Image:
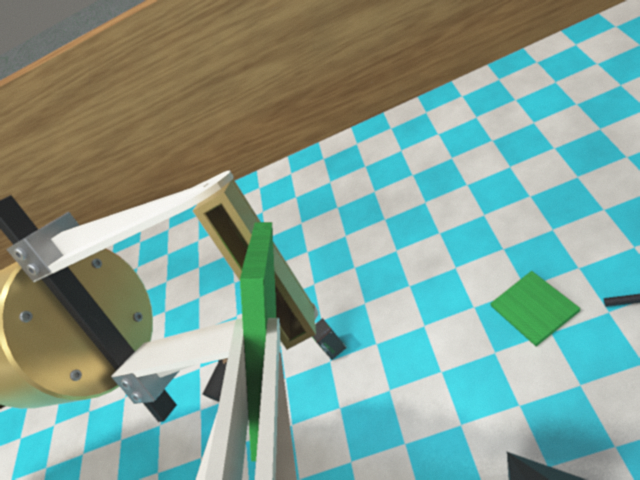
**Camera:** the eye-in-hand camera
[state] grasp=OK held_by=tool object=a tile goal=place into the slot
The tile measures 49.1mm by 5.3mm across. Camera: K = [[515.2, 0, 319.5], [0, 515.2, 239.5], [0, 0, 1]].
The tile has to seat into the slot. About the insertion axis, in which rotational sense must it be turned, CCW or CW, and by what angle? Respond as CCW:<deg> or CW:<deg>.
CCW:29
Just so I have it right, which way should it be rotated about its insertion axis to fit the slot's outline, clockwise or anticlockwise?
Anticlockwise
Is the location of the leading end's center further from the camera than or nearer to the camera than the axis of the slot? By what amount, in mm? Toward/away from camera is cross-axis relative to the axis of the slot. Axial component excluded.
further, 6 mm
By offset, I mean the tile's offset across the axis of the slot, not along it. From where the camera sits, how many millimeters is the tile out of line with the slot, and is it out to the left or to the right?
4 mm, to the right
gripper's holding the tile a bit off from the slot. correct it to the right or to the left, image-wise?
to the left
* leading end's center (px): [267, 296]
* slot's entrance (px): [257, 275]
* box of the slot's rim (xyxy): [204, 204, 305, 340]
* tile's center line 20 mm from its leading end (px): [263, 326]
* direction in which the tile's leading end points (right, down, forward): [-0.04, -0.31, 0.95]
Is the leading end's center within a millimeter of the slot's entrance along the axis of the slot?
yes
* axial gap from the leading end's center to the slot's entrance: 0 mm
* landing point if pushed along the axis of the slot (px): [267, 296]
